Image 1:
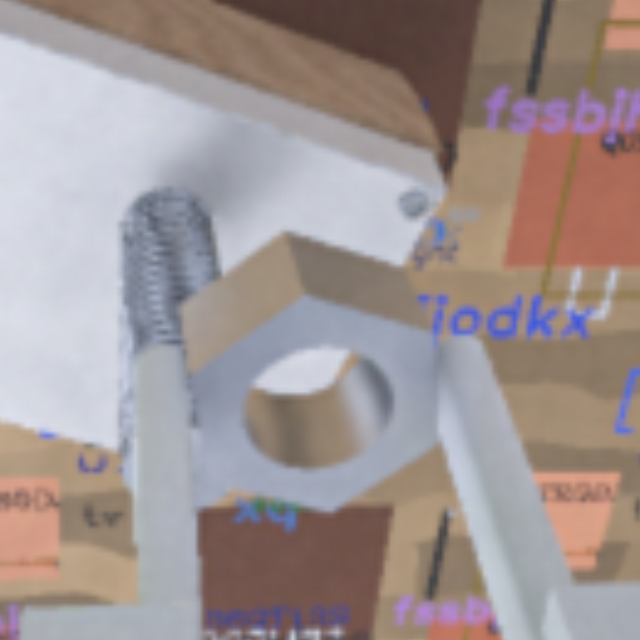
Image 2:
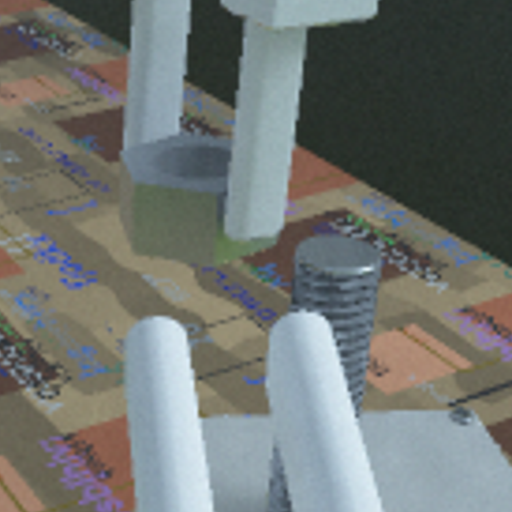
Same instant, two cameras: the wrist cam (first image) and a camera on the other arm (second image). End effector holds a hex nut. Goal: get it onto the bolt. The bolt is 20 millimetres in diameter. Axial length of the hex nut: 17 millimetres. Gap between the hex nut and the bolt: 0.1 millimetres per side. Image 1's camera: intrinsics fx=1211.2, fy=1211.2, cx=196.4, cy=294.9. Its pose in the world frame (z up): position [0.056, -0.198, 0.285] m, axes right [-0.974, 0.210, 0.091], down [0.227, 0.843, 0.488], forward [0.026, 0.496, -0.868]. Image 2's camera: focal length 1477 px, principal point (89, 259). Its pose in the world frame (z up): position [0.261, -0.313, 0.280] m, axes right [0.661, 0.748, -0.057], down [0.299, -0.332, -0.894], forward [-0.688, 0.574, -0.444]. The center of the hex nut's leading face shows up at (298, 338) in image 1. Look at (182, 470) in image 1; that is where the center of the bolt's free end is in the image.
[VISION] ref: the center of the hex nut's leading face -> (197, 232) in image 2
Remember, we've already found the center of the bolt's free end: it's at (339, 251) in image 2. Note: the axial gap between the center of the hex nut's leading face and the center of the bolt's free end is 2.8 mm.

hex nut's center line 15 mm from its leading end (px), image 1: (315, 401)
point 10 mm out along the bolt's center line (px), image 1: (185, 515)
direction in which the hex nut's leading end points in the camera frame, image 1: [-0.09, -0.53, 0.84]
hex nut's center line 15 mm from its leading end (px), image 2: (198, 170)
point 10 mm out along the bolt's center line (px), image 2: (344, 210)
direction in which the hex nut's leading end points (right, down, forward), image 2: [0.01, 0.91, 0.42]
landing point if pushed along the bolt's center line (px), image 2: (196, 244)
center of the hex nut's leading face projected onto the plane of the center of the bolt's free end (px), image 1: (295, 327)

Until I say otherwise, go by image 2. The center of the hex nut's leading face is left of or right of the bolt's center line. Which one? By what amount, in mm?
left, 32.0 mm

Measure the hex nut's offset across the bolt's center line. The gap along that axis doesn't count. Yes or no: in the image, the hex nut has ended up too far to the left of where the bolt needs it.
Yes

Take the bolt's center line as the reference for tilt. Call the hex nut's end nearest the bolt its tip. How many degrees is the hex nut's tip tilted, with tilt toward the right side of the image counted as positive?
3°

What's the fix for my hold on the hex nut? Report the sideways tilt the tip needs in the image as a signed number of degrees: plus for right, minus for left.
-3°

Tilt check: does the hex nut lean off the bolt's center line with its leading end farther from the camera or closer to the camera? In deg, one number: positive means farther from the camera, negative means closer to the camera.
0

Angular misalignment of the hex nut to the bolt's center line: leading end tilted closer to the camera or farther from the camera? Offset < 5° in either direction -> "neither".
neither

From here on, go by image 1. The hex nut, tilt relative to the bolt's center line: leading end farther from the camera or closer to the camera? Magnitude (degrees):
farther, 2°
